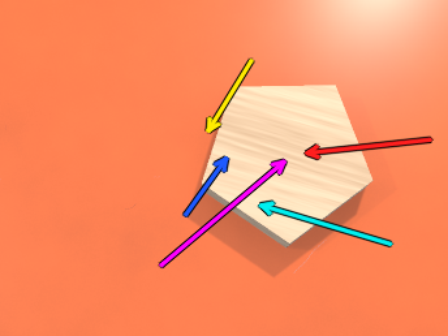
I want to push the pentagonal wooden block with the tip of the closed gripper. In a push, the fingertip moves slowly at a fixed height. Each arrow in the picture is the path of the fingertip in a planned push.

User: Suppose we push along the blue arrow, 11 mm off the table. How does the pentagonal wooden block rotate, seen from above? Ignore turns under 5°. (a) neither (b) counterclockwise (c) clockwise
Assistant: c
